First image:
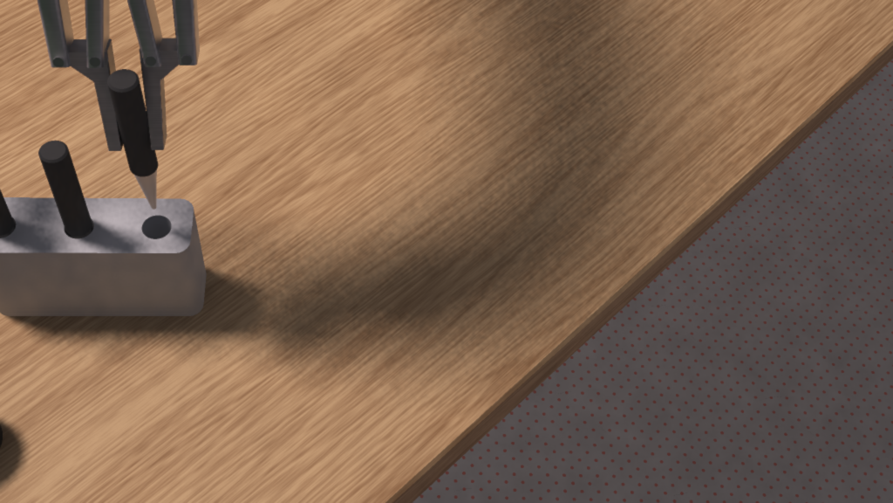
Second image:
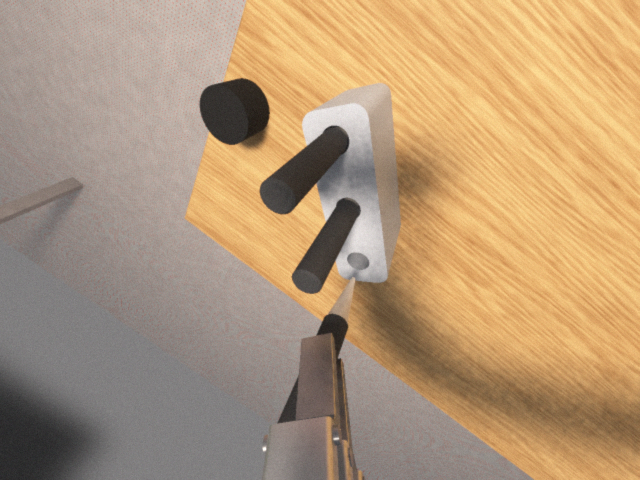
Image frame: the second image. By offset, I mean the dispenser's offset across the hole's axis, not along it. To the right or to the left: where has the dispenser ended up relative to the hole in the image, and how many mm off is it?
To the right, 1 mm

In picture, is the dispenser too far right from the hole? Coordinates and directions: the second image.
Yes

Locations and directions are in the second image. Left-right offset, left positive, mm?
-1 mm
